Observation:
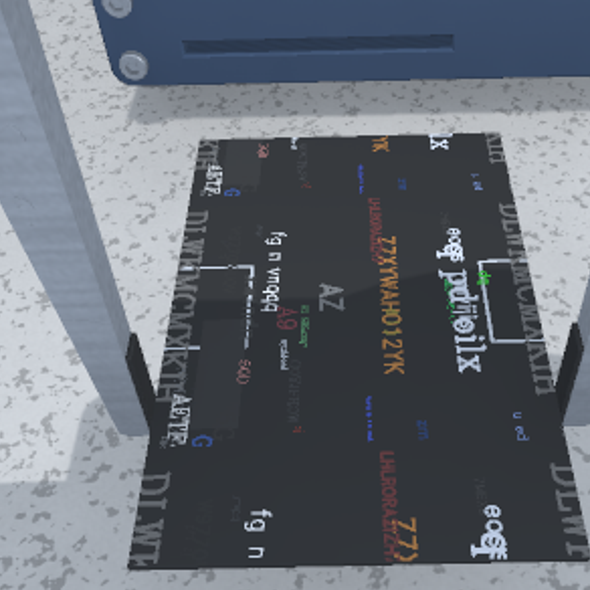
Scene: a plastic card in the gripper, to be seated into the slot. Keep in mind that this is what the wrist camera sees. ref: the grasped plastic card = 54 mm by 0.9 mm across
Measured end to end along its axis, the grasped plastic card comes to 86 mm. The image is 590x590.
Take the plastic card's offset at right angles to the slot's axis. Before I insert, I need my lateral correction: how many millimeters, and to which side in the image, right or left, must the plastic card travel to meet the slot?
7.6 mm, left
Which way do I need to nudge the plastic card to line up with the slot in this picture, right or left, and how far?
Left, 7.6 mm
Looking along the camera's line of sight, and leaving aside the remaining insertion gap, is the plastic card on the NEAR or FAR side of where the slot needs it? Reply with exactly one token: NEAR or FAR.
NEAR
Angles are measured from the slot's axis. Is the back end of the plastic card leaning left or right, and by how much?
Right, 2°
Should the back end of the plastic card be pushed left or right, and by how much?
Left, 2°
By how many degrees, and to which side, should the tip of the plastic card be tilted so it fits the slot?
2° to the right
